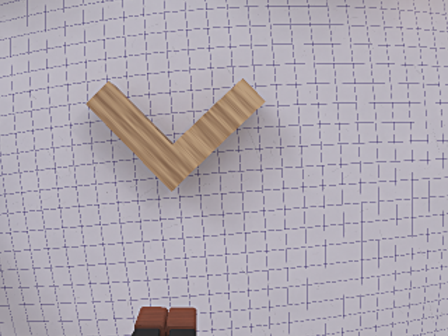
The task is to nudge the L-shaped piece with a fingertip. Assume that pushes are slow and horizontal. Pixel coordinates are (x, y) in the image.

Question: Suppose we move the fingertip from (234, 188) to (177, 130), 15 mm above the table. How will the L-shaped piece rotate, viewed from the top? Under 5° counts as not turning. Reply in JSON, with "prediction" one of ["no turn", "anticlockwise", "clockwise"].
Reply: {"prediction": "no turn"}
